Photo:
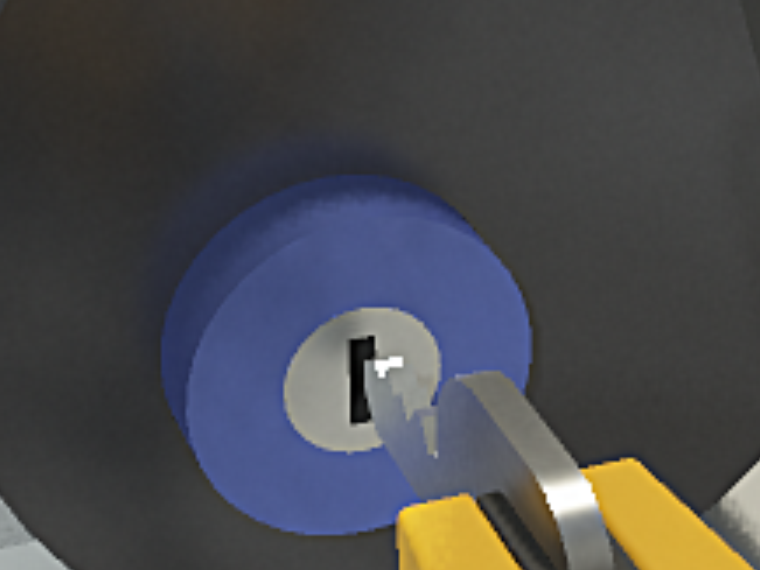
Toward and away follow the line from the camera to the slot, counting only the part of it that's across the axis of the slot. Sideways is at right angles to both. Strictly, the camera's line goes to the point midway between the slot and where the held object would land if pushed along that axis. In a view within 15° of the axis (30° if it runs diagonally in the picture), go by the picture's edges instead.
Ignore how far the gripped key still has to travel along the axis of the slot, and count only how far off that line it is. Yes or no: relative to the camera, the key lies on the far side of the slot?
No
